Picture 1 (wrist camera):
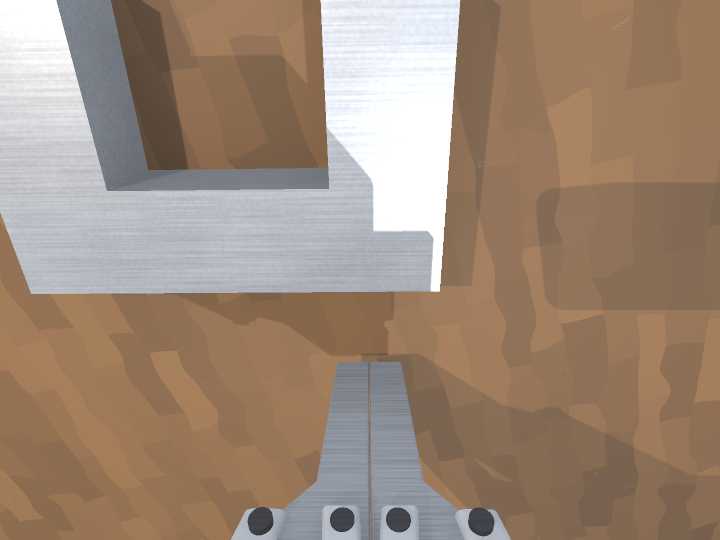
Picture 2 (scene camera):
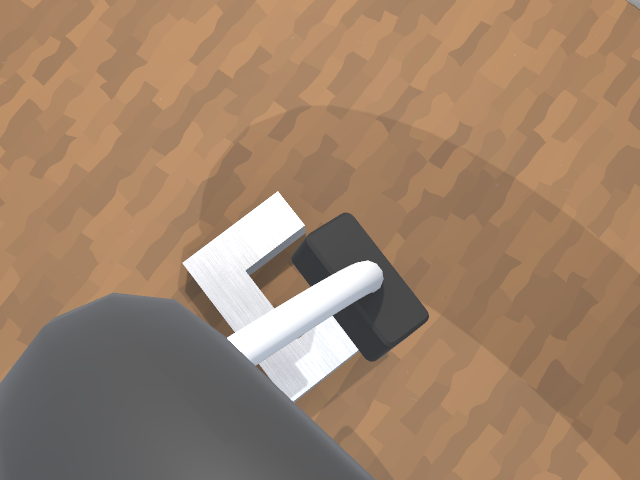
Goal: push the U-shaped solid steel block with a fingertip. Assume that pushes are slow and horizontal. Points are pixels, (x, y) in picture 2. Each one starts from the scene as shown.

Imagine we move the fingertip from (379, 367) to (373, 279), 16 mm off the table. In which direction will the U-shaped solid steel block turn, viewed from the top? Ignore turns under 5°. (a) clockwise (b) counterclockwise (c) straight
b

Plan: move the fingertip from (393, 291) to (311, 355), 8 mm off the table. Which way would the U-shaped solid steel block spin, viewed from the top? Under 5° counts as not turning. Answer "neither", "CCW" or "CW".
CW

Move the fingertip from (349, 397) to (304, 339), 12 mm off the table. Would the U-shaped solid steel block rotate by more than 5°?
No
